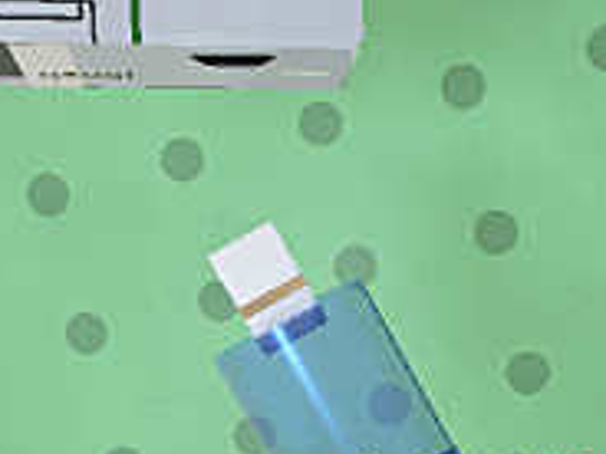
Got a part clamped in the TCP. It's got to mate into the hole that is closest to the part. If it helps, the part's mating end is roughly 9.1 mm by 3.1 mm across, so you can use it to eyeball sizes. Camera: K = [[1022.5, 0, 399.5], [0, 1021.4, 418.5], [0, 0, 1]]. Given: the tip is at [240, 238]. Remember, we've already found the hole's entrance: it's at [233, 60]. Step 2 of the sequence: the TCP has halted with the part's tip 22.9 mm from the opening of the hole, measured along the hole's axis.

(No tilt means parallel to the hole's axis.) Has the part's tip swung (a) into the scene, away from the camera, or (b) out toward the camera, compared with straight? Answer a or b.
b

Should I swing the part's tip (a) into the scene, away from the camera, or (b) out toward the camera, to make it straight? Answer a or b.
a

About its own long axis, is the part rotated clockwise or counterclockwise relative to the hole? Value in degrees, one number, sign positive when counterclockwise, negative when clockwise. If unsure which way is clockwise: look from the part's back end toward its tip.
11

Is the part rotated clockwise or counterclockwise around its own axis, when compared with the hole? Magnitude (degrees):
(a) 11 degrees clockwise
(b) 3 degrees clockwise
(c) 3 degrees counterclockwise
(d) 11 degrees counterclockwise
d

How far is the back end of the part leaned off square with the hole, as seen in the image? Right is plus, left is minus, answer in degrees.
28°

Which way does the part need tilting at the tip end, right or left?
Right

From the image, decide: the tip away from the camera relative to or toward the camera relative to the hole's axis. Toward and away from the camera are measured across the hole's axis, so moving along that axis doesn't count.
Toward

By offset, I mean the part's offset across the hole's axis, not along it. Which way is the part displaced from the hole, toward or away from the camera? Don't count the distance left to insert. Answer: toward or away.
toward
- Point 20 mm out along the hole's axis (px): [239, 218]
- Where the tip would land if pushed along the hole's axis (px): [232, 55]
